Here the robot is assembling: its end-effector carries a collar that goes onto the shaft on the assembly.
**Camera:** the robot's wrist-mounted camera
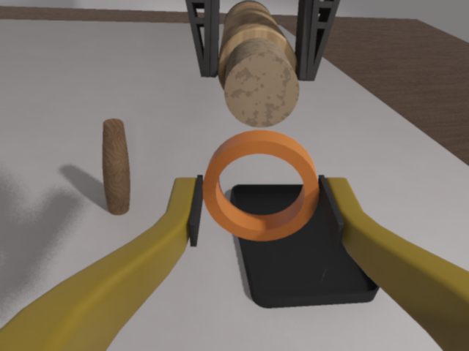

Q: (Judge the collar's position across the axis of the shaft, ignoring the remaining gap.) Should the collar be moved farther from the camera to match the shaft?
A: No
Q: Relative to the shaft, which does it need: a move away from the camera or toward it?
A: toward
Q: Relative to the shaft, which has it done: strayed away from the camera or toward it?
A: away
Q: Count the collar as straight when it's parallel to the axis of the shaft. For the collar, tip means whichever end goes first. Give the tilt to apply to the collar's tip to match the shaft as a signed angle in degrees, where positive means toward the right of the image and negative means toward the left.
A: -5.3°
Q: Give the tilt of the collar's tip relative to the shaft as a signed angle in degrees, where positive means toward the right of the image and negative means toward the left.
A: +5.3°
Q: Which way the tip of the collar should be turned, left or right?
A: It should be turned to the left.
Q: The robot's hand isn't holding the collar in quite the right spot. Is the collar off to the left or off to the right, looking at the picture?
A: It's off to the left.
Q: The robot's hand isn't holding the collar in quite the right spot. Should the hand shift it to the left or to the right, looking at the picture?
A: It should shift it to the right.
